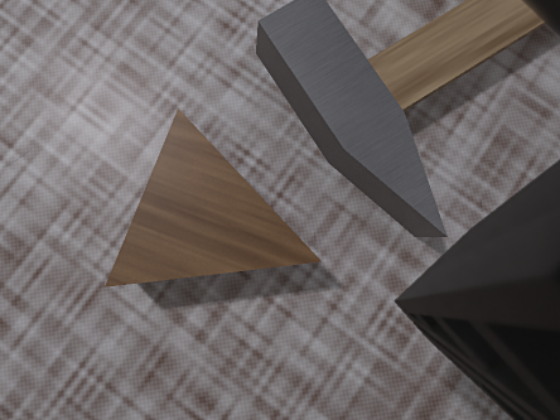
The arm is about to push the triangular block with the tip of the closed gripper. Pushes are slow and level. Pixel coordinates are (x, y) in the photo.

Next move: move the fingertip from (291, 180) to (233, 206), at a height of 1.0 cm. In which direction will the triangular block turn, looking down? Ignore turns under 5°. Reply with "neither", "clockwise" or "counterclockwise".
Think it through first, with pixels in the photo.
In the photo, it goes mostly left.
The center of mass is at (205, 218).
The push's line passes through the center of mass.
Pushing left, through the center of mass, slides it with almost no turn.
Answer: neither
